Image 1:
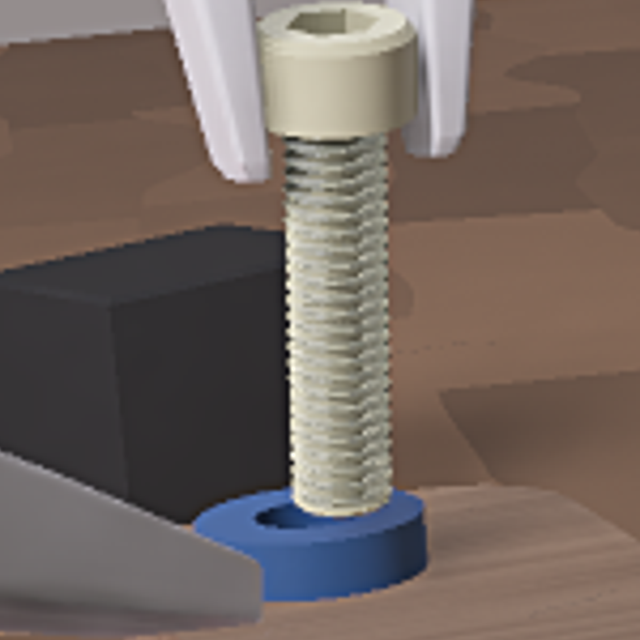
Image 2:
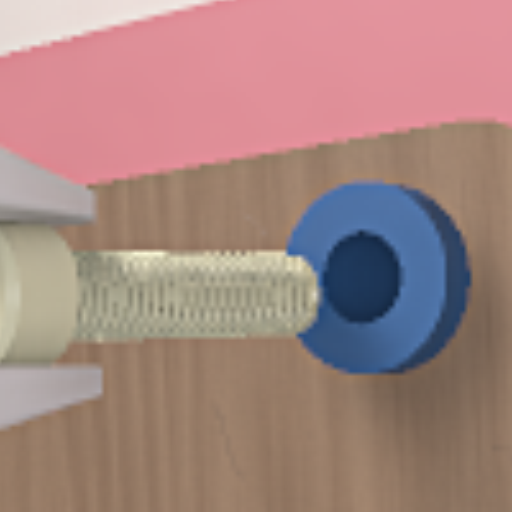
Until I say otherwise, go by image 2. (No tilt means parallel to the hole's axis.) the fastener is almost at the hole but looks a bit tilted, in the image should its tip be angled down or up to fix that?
its tip should be angled down.
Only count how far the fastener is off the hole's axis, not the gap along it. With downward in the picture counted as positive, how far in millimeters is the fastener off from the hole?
+2 mm
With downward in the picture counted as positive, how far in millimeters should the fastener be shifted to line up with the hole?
-2 mm
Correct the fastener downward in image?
No
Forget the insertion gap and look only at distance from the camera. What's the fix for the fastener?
Move it toward the camera.
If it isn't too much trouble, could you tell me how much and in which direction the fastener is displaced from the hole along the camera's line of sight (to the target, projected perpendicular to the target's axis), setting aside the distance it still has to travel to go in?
6 mm away from the camera
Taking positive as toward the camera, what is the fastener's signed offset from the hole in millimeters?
-6 mm
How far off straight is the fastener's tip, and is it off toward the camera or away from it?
10°, toward the camera
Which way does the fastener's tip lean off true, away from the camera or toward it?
Toward
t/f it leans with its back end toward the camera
false
